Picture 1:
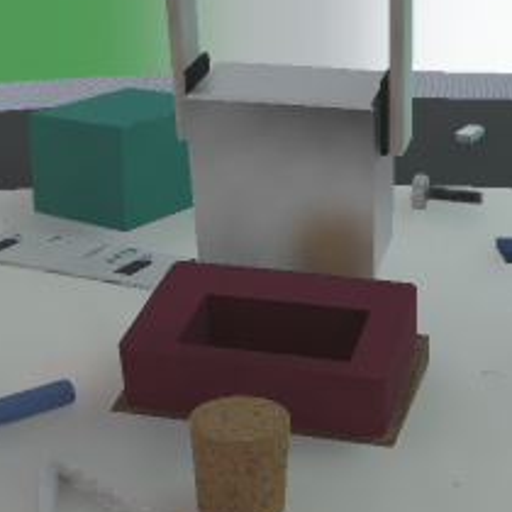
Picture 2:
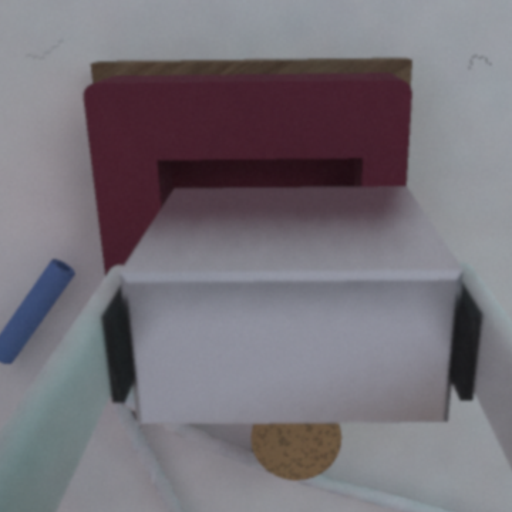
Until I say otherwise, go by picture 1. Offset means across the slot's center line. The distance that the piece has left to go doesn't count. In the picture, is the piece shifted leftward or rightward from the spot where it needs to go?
It's shifted rightward.
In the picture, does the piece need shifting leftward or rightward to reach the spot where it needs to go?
It needs shifting leftward.
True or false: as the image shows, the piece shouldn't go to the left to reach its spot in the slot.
False
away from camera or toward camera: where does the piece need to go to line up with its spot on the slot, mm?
away from camera, 1.6 mm
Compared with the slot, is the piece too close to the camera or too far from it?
Too close
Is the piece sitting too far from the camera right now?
No
